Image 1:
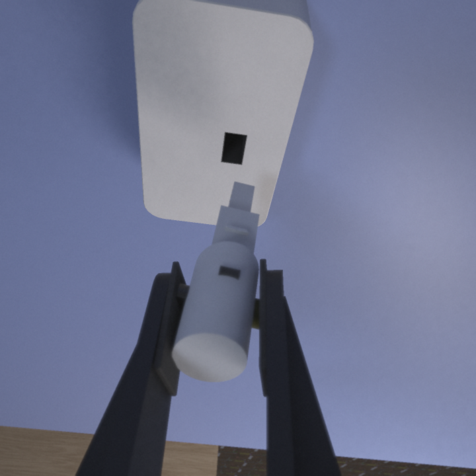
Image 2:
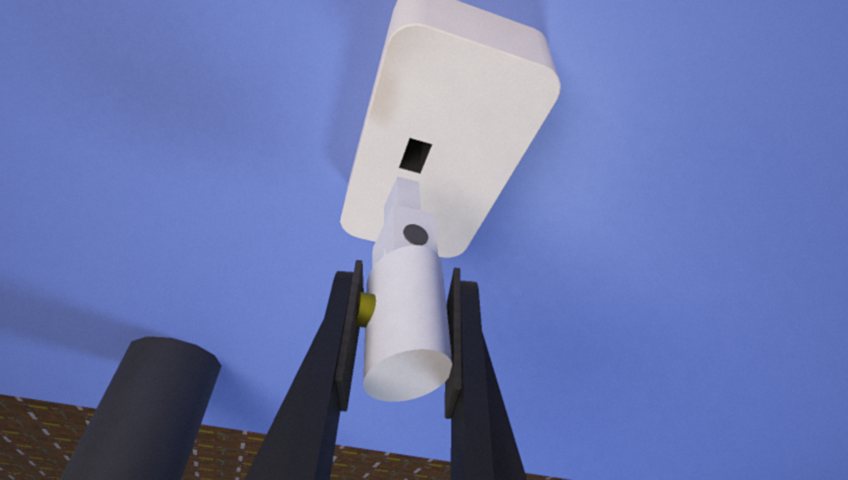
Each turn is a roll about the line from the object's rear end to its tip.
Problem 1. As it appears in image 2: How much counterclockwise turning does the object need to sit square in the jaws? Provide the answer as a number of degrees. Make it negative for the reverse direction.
17
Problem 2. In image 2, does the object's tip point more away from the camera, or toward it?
Away
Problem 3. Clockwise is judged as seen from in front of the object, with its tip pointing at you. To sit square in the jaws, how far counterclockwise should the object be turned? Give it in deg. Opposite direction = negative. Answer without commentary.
-17
